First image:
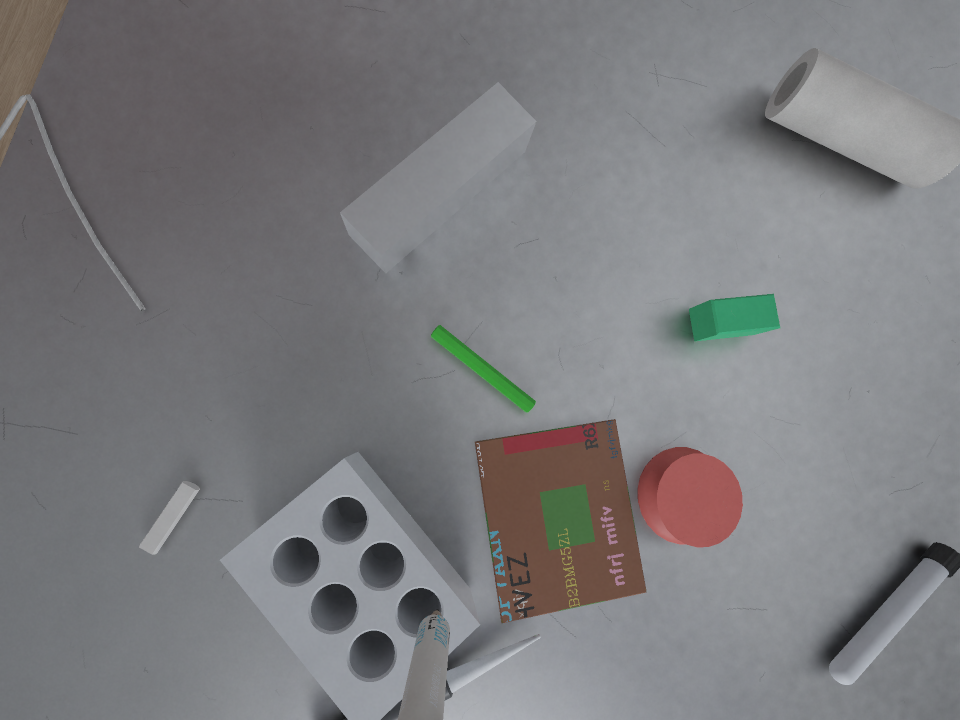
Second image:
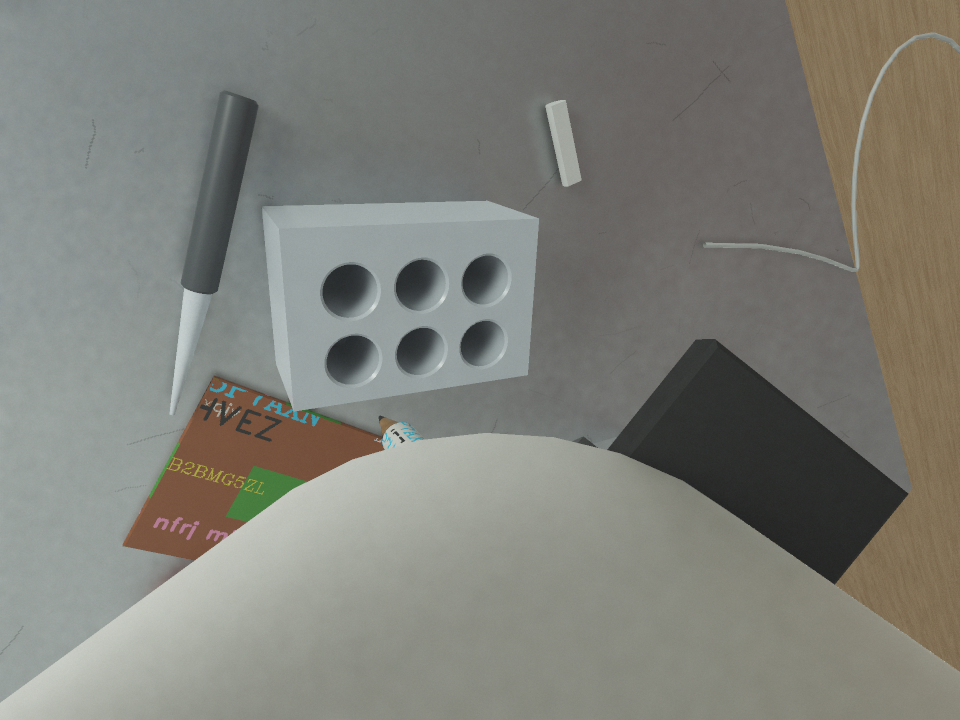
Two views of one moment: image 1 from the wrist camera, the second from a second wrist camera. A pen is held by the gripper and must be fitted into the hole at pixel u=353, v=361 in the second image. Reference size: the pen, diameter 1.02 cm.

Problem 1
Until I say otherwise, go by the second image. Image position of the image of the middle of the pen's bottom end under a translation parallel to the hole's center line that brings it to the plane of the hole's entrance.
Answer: [362, 388]

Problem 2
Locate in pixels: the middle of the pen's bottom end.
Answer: [380, 417]

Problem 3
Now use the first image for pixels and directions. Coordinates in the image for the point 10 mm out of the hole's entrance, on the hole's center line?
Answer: [419, 622]

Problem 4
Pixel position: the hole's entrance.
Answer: [419, 611]

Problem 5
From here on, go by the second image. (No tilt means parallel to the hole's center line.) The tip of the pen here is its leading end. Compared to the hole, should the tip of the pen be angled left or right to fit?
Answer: Right.

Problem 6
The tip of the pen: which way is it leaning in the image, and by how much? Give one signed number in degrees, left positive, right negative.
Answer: 3°

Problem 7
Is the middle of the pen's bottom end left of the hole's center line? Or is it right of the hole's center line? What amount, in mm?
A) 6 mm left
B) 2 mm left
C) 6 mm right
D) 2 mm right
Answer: D

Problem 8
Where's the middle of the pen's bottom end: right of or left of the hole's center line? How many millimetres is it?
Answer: 2 mm right

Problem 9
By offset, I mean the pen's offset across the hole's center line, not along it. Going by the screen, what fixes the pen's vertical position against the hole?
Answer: Bring it higher

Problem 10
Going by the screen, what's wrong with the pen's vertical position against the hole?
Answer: It's low

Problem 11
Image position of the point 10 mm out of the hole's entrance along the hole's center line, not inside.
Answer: [361, 372]

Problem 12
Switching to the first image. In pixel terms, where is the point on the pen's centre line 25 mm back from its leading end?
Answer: [432, 643]

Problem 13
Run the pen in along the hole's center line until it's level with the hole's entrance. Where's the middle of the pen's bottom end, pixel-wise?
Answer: [435, 589]

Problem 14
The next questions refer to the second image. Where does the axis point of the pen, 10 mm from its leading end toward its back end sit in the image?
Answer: [391, 429]

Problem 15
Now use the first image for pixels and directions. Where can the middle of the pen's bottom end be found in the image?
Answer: [437, 610]

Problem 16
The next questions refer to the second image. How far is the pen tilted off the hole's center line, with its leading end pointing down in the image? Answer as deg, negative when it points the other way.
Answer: 4

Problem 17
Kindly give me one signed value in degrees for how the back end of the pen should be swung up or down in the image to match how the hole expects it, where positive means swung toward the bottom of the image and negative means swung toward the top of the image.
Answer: +4°

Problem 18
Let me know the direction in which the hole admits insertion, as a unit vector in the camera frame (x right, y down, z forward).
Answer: [-0.42, -0.35, 0.84]

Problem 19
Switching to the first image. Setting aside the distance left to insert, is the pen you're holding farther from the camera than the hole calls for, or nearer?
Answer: Nearer

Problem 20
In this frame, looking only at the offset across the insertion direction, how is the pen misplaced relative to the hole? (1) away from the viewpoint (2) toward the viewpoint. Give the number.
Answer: 2

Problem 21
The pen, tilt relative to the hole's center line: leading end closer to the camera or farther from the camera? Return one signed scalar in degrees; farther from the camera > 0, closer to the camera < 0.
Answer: 0
